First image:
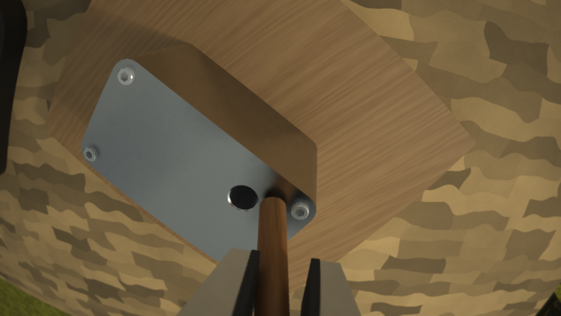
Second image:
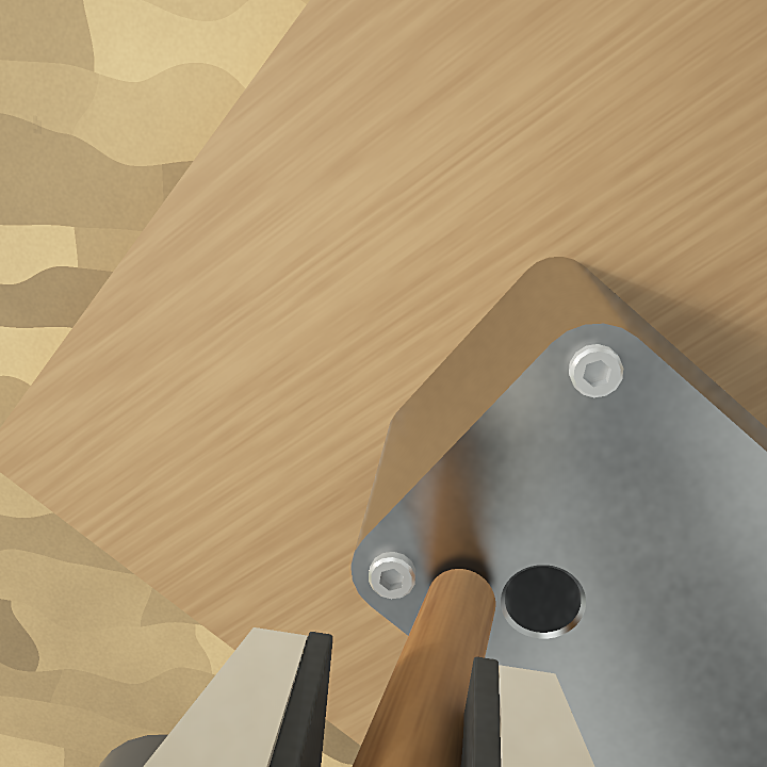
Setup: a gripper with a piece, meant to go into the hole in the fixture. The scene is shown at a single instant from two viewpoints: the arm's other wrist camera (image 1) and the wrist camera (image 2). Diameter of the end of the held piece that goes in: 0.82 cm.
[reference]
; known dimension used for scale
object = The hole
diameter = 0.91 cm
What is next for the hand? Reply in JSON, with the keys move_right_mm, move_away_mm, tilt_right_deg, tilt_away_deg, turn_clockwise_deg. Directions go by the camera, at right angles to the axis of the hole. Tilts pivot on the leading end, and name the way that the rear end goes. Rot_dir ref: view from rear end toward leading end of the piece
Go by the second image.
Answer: {"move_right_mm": 9.7, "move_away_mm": 1.8, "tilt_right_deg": 6, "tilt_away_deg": 9, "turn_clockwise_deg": 0}
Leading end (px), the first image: (272, 206)
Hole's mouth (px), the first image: (242, 198)
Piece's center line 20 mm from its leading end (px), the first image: (272, 258)
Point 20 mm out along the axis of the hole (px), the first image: (227, 239)
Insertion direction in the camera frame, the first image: [0.11, -0.43, 0.89]
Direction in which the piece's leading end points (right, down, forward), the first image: [-0.01, -0.56, 0.83]
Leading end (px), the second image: (461, 601)
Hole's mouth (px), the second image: (543, 602)
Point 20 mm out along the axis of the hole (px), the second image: (559, 716)
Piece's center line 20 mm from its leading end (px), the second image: (433, 687)
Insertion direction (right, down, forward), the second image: [0.10, -0.30, 0.95]
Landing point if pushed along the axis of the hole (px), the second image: (461, 591)
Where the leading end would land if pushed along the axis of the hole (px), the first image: (273, 202)
